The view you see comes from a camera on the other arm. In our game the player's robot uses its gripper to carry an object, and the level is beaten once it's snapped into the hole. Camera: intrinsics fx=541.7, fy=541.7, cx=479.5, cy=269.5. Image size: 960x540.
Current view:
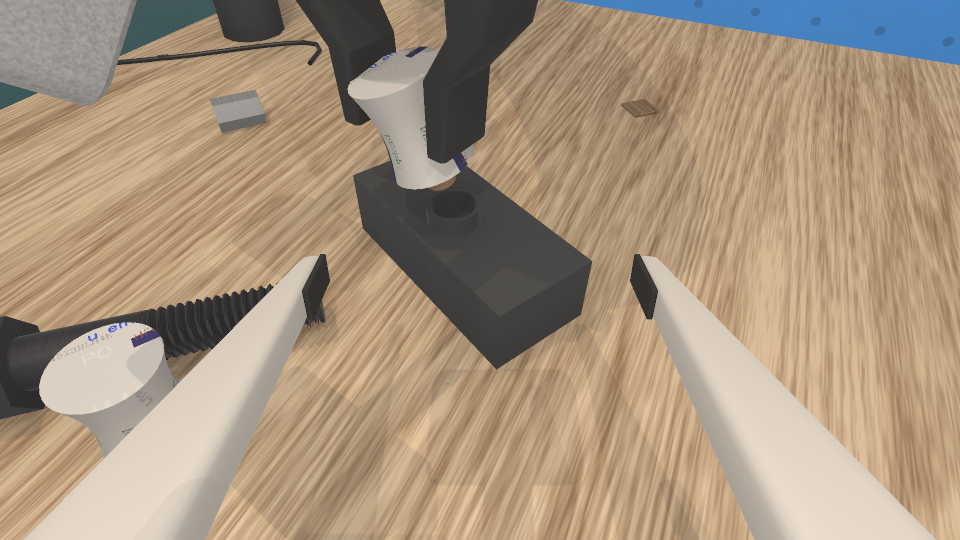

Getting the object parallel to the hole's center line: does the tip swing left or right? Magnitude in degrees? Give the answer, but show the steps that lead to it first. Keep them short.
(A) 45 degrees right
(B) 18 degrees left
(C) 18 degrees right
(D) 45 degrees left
Tip at (442, 181)
30 mm back along its center line: (411, 112)
If it were straight, that would be at (438, 108)
The difference has a component of 28.0 px left
At about 2.97 px/mm, that's 28.0 / 2.97 = 9.4 mm
Its top leans asin(9.4 / 30) = 18° that way, so its tip points right
Final answer: B
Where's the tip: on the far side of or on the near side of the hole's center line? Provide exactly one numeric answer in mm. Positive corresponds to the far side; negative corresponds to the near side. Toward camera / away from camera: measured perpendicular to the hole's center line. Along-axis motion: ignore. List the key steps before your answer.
Tip at (442, 181), hole at (453, 203)
Gap along the axis ≈ 13.4 mm
Pushed straight in, it lands at (443, 209)
Its miss has a component of 6.0 px to the near side
Scale that way ≈ 1.56 px/mm
Offset = 6.0 / 1.56 = 3.8 mm
Final answer: -3.8
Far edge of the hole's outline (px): (452, 189)
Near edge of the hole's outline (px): (454, 218)
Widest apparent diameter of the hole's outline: 46 px
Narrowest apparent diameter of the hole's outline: 28 px
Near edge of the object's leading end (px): (442, 189)
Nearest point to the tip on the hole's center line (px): (452, 175)
